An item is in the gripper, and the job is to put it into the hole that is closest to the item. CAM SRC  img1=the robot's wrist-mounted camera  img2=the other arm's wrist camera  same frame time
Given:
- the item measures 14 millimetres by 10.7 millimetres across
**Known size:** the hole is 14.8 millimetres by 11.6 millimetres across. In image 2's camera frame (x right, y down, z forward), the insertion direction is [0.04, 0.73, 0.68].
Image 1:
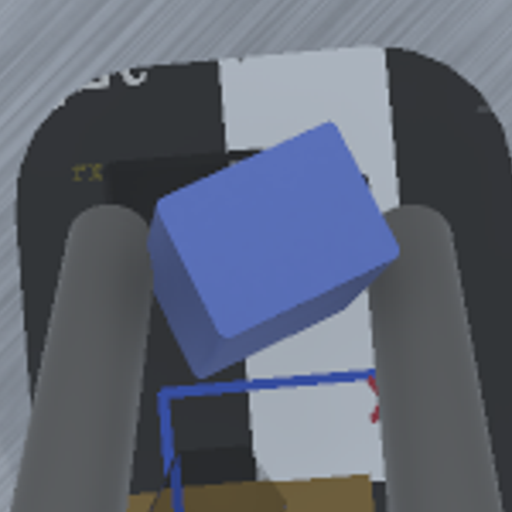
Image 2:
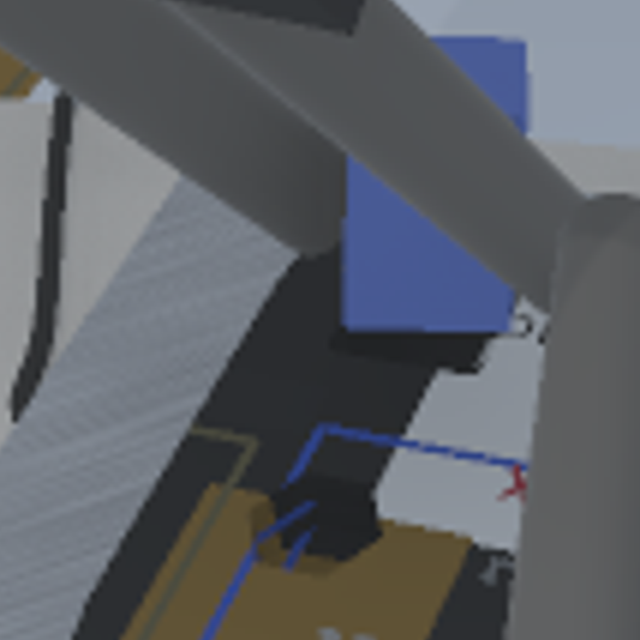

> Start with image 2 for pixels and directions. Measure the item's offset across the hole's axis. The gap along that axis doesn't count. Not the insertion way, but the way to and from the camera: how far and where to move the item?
8 mm farther from the camera
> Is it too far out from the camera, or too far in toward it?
Too far in toward the camera, 8 mm.
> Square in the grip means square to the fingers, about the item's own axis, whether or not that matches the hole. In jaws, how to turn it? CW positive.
+27°
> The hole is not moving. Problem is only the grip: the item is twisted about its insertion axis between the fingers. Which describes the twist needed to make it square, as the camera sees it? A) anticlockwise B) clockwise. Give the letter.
B
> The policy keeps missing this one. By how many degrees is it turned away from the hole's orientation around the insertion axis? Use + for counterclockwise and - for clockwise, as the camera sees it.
21°
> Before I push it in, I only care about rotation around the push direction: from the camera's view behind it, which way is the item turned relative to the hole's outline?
Counterclockwise
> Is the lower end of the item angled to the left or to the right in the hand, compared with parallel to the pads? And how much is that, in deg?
Left, 7 degrees
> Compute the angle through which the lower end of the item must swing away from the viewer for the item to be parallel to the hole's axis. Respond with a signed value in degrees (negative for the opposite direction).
+1
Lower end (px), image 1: [245, 285]
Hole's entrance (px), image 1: [191, 220]
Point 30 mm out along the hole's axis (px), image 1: [166, 172]
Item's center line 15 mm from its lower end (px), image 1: [267, 248]
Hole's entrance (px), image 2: [423, 319]
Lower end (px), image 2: [426, 289]
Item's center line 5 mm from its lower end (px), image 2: [429, 242]
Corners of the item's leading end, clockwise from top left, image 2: [345, 246], [508, 252], [511, 333], [342, 328]
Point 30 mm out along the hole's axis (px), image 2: [379, 47]
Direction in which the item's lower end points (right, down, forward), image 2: [-0.13, 0.76, 0.64]
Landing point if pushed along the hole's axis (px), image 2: [442, 380]
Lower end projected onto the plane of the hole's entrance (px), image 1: [248, 294]
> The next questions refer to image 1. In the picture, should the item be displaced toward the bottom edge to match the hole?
No
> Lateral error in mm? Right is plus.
5 mm
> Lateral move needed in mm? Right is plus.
-5 mm
